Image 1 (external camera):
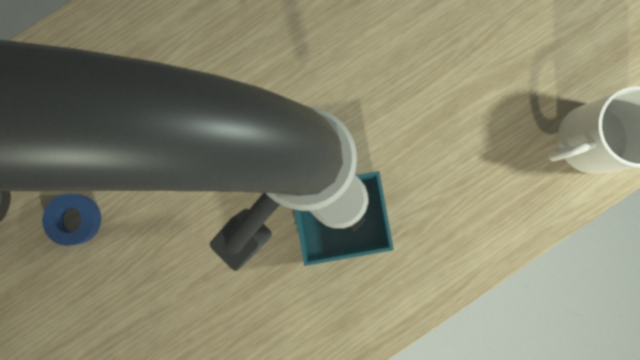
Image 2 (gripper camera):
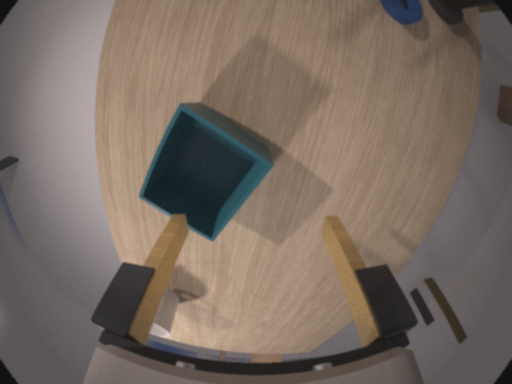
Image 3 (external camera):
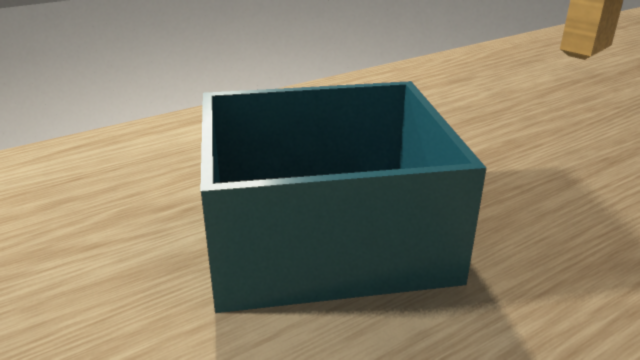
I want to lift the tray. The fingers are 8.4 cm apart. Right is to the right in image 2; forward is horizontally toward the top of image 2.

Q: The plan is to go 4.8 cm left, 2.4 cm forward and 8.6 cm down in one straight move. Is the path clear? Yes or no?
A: No
